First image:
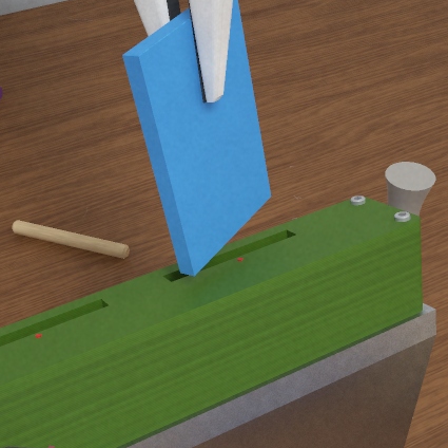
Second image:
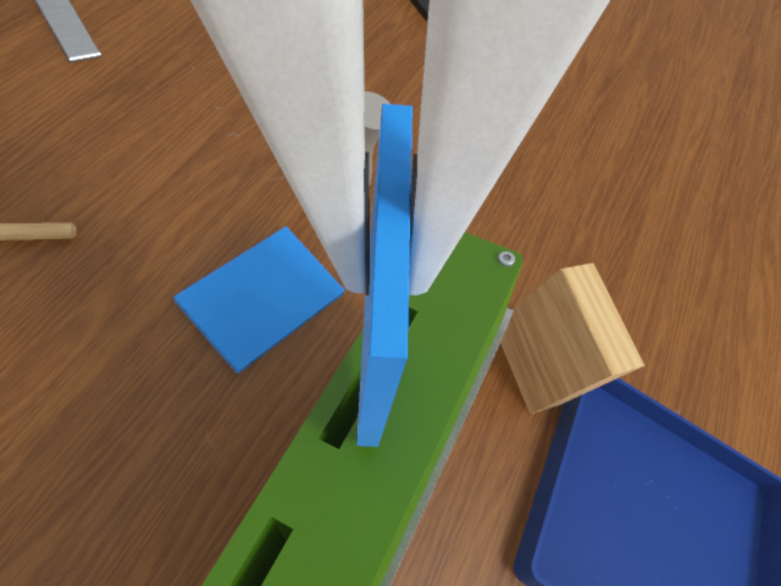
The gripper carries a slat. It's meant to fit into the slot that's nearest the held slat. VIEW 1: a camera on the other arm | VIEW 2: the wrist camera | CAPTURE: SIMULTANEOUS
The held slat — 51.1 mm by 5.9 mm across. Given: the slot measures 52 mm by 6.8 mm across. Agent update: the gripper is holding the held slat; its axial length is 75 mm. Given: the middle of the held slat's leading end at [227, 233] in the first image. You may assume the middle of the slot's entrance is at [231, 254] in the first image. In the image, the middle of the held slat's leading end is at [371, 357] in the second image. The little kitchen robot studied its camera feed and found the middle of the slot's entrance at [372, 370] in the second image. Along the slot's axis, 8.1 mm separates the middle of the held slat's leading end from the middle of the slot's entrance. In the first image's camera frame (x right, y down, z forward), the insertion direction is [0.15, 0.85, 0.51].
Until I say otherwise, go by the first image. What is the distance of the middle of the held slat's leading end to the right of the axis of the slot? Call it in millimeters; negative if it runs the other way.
0.0
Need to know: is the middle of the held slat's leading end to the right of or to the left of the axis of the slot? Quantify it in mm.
0.0 mm
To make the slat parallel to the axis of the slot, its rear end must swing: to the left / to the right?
Right
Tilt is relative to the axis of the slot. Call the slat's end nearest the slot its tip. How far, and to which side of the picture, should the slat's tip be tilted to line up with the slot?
3° to the left
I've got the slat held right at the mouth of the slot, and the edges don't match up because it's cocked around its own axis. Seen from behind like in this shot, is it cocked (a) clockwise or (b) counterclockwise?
b
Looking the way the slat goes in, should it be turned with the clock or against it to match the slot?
With it
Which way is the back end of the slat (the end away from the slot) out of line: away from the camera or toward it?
Toward it
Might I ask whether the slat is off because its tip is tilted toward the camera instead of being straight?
No
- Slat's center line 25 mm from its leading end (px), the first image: [214, 169]
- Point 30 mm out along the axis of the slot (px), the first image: [218, 173]
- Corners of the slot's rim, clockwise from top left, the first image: [162, 276], [286, 229], [296, 234], [171, 282]
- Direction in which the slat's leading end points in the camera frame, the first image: [0.19, 0.74, 0.65]
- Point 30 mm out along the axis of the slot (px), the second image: [371, 316]
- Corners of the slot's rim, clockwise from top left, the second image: [399, 303], [418, 311], [339, 449], [318, 438]
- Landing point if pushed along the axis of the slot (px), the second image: [371, 370]
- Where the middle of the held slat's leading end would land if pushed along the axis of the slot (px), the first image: [231, 254]
